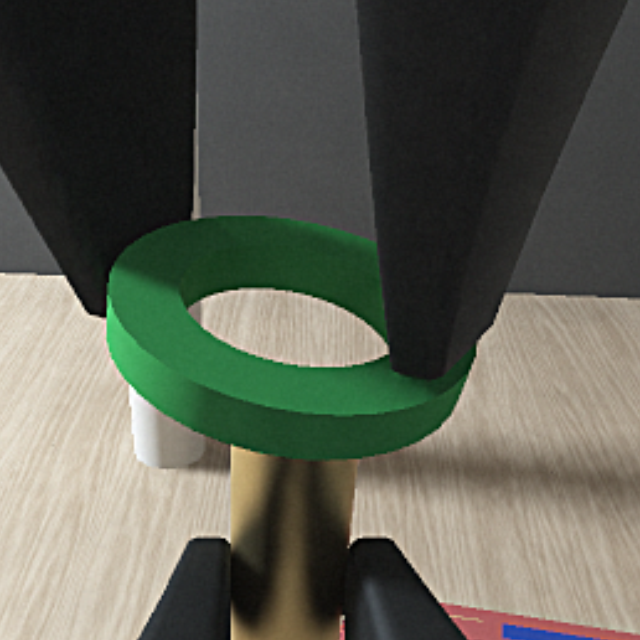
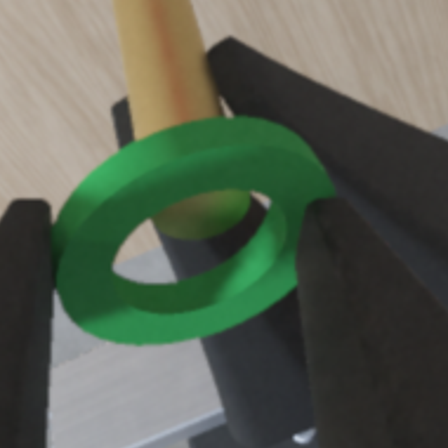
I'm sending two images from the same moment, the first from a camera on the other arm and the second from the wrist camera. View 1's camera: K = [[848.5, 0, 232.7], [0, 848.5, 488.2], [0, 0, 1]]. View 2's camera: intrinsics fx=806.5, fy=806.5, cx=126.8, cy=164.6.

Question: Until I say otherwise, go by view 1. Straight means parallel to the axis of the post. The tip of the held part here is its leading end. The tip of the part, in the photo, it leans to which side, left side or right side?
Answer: left
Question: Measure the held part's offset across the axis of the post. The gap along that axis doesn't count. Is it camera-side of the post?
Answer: No.
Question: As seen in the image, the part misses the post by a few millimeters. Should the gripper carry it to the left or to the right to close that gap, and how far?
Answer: To the right, 1.2 mm
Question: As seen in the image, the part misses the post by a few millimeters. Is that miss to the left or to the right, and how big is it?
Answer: To the left, 1.2 mm
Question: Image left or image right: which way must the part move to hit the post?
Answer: Image right
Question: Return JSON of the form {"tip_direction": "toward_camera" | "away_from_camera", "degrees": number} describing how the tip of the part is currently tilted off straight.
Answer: {"tip_direction": "away_from_camera", "degrees": 5}
